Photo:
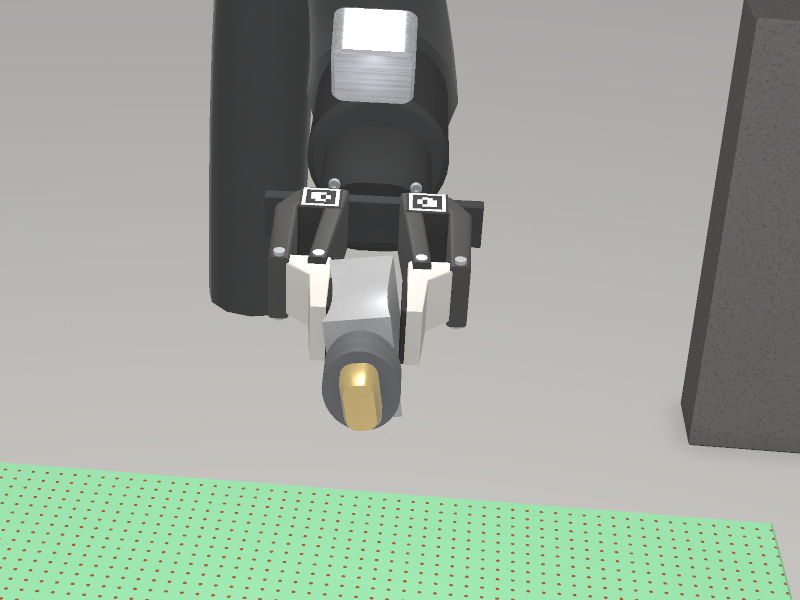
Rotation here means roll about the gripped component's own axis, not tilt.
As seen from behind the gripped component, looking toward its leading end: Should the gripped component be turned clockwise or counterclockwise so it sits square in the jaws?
Counterclockwise

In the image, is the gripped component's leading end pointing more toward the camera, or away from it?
Toward

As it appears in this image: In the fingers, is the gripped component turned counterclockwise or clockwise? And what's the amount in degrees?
8.4° counterclockwise

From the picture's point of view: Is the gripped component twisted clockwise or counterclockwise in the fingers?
Counterclockwise
